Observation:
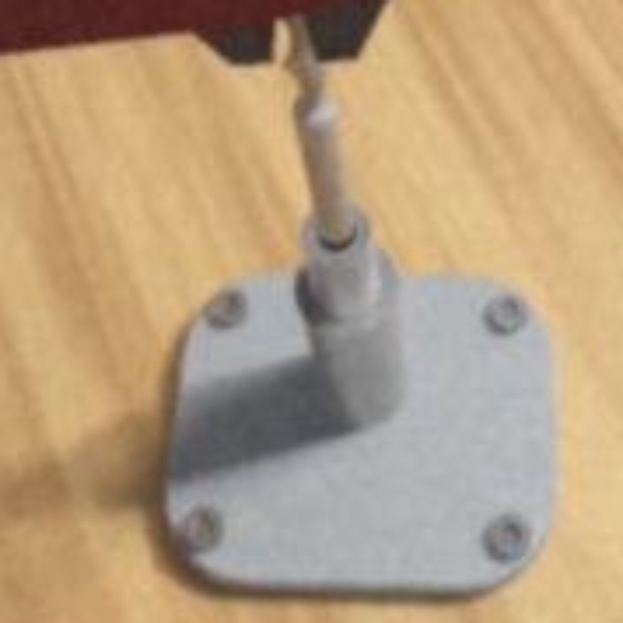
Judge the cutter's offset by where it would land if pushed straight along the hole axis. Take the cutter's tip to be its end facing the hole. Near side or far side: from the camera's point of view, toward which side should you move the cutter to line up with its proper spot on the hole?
Far side
